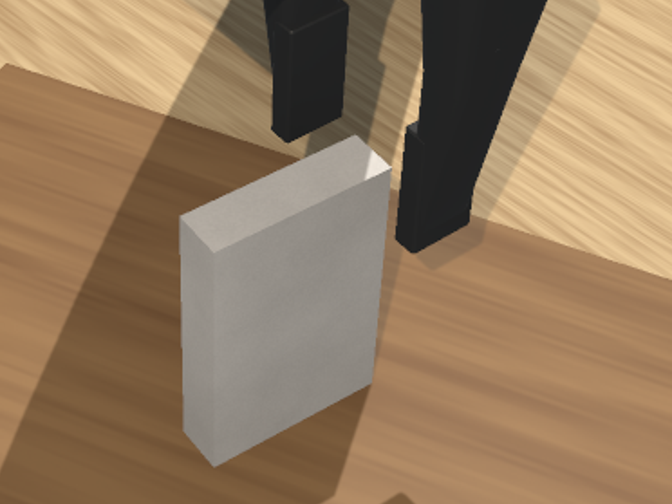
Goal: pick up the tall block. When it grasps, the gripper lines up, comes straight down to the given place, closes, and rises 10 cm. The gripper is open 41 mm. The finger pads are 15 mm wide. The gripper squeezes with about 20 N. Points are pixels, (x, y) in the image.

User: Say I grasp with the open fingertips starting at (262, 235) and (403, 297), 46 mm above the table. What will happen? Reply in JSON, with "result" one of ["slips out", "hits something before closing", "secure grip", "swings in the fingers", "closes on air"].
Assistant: {"result": "secure grip"}
